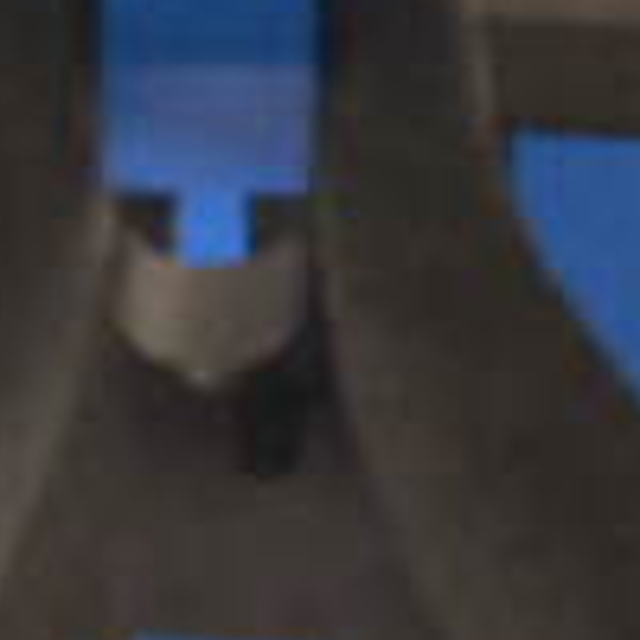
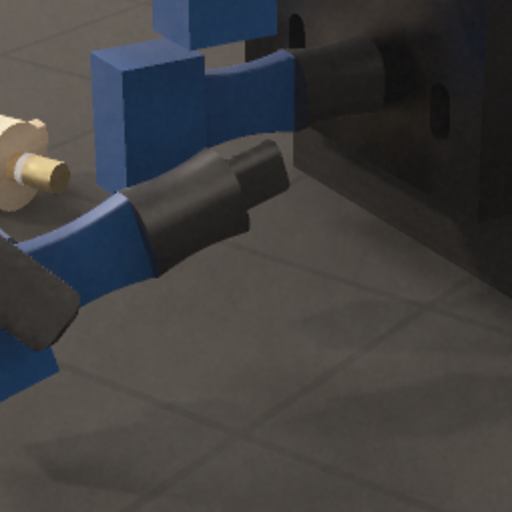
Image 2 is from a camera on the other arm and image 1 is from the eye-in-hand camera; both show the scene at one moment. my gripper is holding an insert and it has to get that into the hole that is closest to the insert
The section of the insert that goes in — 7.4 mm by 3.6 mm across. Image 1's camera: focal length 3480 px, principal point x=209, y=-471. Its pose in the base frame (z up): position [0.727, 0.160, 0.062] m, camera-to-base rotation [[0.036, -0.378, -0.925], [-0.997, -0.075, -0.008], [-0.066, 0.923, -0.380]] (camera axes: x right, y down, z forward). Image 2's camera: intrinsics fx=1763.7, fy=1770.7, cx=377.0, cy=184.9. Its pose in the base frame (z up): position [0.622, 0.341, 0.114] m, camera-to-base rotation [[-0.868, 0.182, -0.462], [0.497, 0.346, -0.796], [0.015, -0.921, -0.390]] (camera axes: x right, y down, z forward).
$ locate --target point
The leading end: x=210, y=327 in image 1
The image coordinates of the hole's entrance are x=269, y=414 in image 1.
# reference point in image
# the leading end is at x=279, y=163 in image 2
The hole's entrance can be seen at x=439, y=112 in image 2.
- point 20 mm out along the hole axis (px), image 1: x=259, y=363
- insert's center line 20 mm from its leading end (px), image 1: x=210, y=167
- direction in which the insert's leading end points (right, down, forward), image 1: [0.00, 0.60, 0.80]
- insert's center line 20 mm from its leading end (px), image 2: x=143, y=231
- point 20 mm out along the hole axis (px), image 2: x=316, y=141
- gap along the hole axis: 27.4 mm
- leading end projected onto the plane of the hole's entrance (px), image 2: x=450, y=122
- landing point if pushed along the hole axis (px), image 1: x=229, y=401

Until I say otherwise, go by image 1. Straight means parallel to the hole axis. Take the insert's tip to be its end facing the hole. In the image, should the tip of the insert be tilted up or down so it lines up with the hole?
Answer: up

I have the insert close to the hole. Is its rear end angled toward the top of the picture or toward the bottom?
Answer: Top

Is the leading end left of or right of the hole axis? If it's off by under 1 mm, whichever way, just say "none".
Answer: left

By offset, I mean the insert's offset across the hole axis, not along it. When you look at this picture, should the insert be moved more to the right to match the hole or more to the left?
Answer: right

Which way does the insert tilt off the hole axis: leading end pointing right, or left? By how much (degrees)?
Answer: 3 deg left

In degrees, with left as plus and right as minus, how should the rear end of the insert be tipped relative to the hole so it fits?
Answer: +3°

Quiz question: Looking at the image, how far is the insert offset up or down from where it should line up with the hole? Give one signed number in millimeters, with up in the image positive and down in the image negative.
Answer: +0.8 mm

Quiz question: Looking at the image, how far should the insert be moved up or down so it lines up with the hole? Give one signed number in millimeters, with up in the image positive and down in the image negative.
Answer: -0.8 mm

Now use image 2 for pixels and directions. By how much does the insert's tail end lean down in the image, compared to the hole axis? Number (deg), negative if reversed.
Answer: 12

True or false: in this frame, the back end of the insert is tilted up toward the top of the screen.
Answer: False
